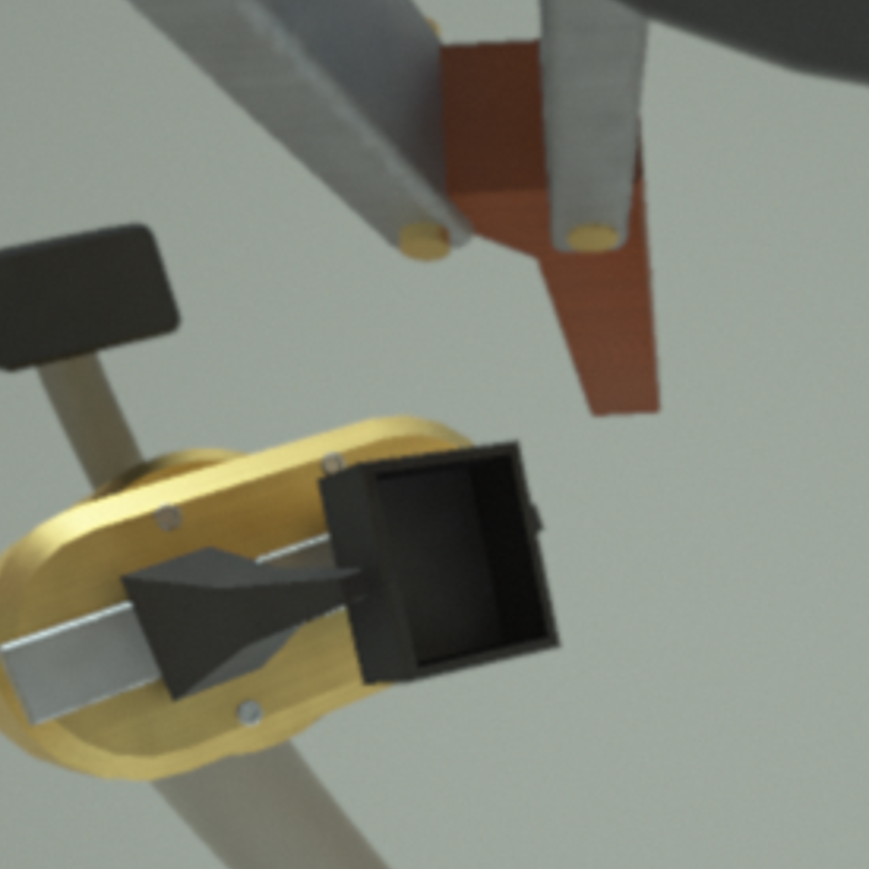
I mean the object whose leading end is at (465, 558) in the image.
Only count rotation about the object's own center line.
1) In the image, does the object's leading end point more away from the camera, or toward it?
Toward

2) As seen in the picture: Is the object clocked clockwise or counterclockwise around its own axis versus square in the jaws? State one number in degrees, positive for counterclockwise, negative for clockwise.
-9

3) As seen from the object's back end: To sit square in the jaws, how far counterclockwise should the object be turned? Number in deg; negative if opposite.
-9
